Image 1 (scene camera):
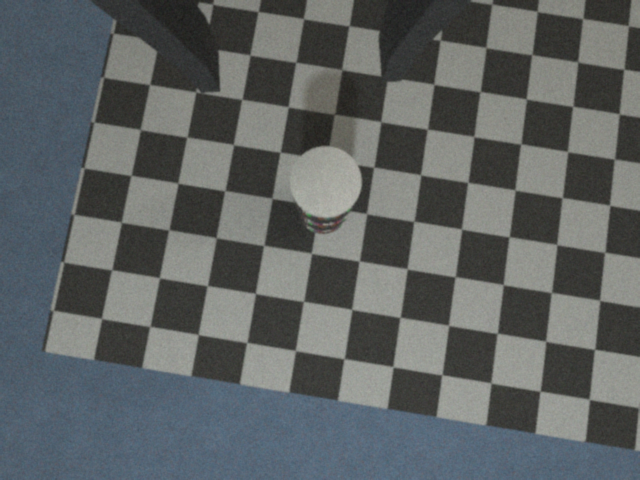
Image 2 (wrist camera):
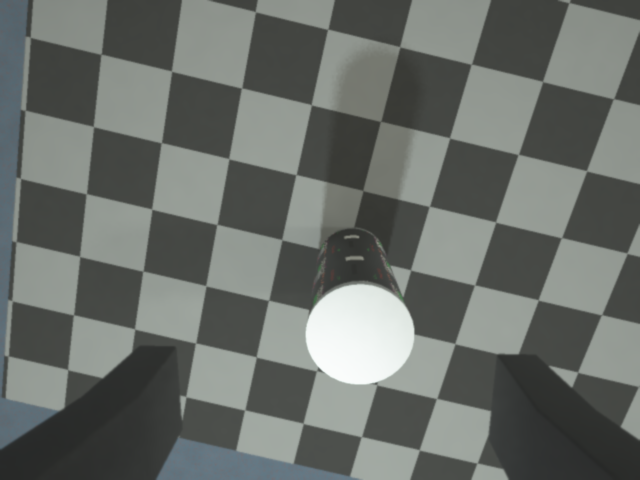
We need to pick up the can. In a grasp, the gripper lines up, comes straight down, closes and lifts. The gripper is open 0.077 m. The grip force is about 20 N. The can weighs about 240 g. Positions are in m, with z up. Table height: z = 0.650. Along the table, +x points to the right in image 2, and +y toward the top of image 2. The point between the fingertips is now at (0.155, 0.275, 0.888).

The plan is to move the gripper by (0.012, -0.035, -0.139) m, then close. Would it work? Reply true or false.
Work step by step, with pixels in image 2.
Open fingertips: (289, 308) and (425, 311)
Their height above the table: 0.099 m
Way in: clear.
The fingers overlap it by 0.035 m from their tips.
Width at the pads: 0.052 m
Once gripped, the pads press on it head-on.
Weight: about 240 g
Center of mass: (354, 289), 0.001 m horizontally from the middle of where it's gripped
The pads can hold that.
Answer: true

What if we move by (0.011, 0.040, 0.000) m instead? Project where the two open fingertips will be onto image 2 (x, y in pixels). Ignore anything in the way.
(215, 235) and (559, 240)

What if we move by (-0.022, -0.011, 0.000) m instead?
(100, 427) and (401, 436)

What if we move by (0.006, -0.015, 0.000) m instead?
(207, 443) and (511, 452)

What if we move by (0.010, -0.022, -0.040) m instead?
(251, 381) and (475, 386)
